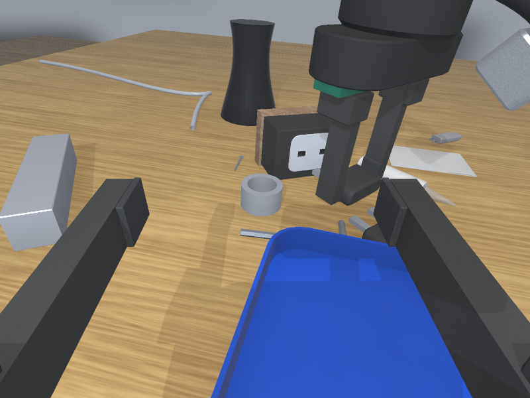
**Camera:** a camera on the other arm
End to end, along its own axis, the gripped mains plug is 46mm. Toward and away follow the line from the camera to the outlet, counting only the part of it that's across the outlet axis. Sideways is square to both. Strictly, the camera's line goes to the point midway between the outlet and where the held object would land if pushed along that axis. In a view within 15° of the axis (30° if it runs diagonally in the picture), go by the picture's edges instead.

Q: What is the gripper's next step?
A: Tilt the gripped mains plug's tail end 13 deg down in the image and 17 deg toward the camera, pivoting on its leading end. Shift the gripped mains plug 2.7 mm up in the image and 4.2 mm toward the camera. Then push it straight in.
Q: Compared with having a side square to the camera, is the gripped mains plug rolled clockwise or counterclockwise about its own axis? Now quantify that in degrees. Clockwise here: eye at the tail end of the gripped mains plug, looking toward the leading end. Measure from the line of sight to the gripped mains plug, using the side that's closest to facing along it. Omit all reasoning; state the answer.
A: 34 deg counterclockwise
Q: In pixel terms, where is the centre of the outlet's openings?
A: x=312, y=152
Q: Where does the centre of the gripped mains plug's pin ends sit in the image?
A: x=322, y=166
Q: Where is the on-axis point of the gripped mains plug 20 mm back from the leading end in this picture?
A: x=340, y=177
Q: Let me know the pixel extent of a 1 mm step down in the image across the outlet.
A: 1.1
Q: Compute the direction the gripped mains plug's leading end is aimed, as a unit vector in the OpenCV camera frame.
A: [-0.64, -0.49, 0.59]
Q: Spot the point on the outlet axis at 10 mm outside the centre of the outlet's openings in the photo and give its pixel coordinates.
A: x=317, y=157
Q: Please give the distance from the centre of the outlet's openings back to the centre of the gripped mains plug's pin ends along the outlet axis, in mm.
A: 19.0
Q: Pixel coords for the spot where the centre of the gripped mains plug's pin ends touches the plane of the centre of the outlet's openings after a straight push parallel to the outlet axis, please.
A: x=313, y=157
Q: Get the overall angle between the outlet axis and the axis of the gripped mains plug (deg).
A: 21
